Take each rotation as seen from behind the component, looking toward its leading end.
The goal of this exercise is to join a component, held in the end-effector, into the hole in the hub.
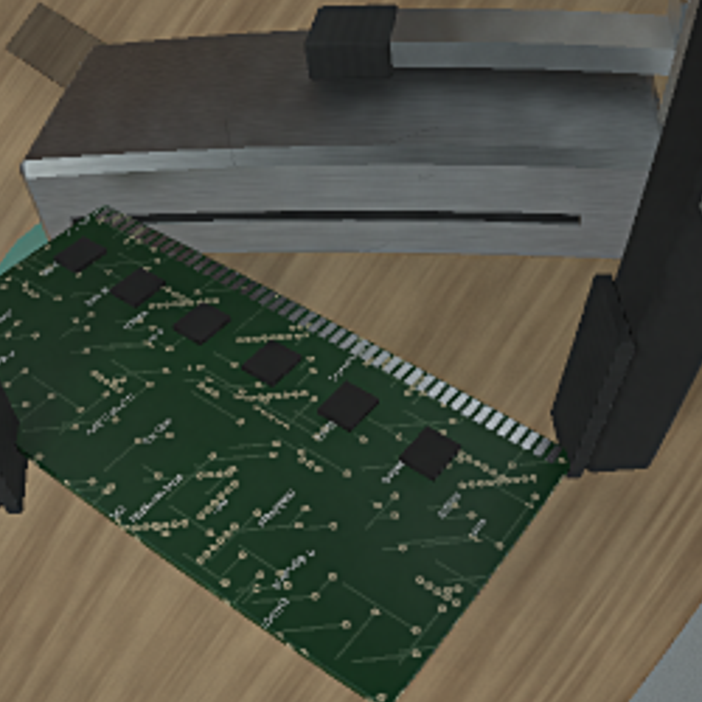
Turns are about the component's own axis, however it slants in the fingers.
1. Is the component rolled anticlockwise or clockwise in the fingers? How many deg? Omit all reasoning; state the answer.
Clockwise, 4 degrees
